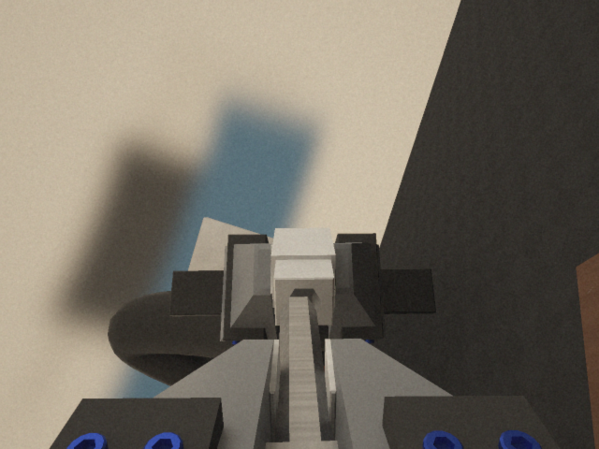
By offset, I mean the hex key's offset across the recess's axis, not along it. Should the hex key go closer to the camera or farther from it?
Farther
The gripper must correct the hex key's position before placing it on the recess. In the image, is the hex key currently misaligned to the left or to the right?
To the left
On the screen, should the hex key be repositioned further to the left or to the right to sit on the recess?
It should be repositioned further to the right.
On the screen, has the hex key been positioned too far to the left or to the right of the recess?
It has been positioned too far to the left.
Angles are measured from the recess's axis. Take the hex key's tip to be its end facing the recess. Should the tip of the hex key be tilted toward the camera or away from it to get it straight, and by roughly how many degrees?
Toward the camera, 3.3°
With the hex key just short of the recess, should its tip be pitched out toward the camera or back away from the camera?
Out toward the camera
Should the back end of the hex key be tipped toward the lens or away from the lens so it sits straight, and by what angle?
Away from the lens, 3.3°
